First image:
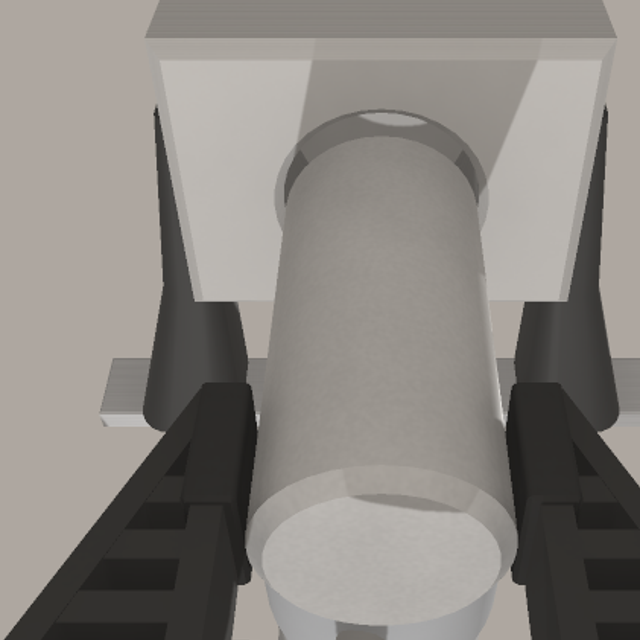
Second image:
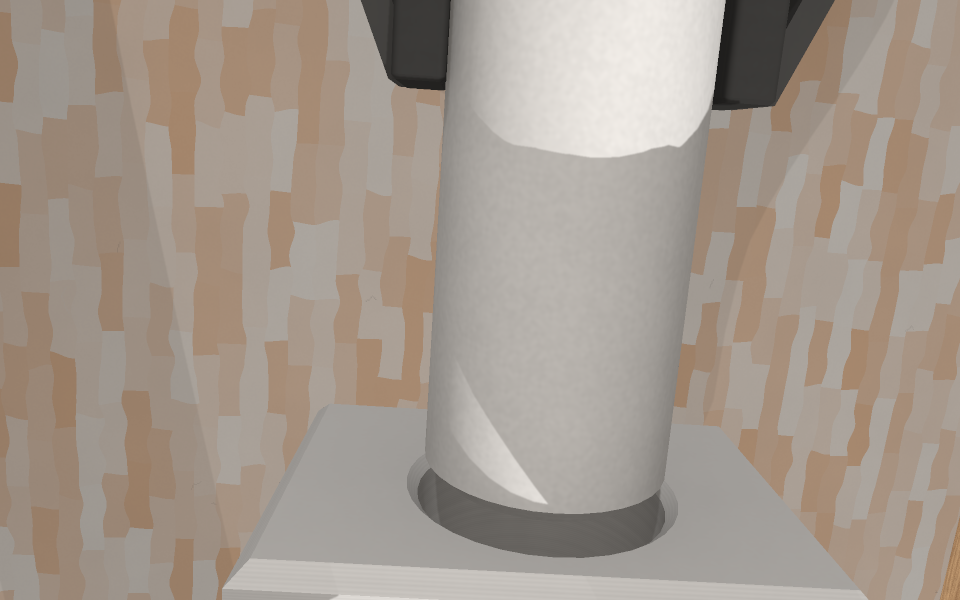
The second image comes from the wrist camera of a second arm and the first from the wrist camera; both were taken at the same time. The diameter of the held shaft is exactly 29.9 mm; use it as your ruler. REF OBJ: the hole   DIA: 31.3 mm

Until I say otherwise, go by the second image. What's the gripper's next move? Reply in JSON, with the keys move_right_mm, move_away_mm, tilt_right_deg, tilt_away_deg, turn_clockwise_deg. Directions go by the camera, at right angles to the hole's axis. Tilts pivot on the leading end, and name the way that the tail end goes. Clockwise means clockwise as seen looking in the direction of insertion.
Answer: {"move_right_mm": 0.0, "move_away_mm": 0.0, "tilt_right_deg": 0, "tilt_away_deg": 0, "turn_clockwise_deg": 0}
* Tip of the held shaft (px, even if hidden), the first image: [381, 212]
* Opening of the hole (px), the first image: [381, 205]
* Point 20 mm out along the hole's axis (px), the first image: [381, 287]
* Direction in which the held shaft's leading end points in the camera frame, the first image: [0.00, -0.71, 0.71]
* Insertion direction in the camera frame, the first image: [0.00, -0.71, 0.71]
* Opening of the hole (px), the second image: [540, 484]
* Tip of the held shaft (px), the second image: [542, 470]
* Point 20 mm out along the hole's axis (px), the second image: [554, 332]
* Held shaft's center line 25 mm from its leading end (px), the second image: [560, 276]
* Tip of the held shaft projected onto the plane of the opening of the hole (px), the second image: [540, 484]
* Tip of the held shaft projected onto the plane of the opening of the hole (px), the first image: [381, 205]
